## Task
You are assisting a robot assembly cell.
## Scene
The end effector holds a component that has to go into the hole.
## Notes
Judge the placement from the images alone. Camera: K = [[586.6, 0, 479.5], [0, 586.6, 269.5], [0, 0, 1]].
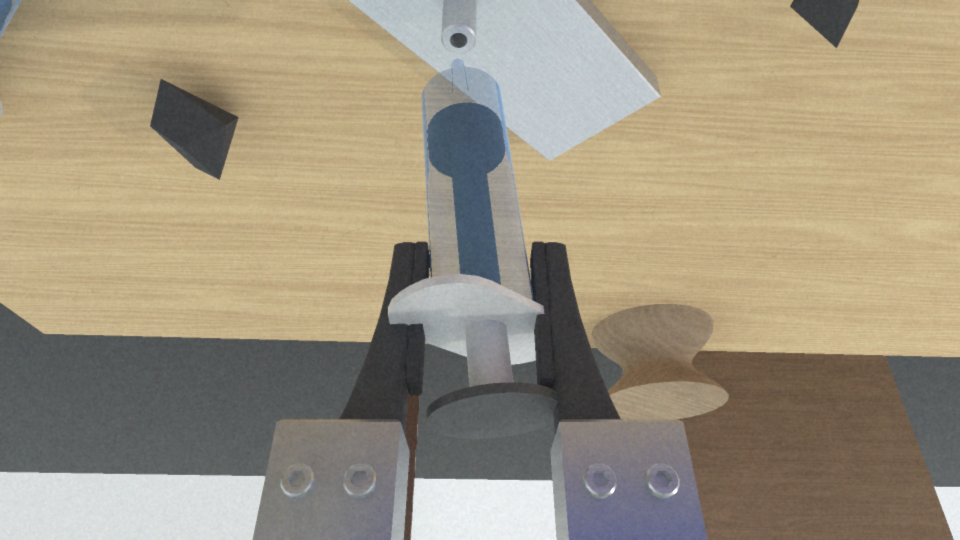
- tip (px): (457,63)
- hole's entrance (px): (458,40)
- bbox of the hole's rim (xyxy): [449, 32, 467, 47]
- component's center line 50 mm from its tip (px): (476,243)
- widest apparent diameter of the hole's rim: 18 px
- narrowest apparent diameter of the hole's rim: 15 px
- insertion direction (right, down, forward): [0.00, -0.86, 0.51]
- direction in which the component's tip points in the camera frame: [-0.09, -0.84, 0.53]
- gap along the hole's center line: 6.1 mm
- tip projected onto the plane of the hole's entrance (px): (458,46)
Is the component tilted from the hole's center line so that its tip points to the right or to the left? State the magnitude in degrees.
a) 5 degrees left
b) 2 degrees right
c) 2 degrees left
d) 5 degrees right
a
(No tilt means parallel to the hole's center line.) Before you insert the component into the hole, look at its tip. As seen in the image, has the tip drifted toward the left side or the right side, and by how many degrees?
The left side, 5 degrees
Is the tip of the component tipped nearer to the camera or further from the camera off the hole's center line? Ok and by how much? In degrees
further, 2 degrees
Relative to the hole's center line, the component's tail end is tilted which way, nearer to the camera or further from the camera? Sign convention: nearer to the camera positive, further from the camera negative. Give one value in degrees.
2
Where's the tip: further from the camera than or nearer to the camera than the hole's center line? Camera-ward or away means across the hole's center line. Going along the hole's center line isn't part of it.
further
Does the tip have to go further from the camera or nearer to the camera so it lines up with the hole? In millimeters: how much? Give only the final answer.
nearer, 1.5 mm
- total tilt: 6 degrees
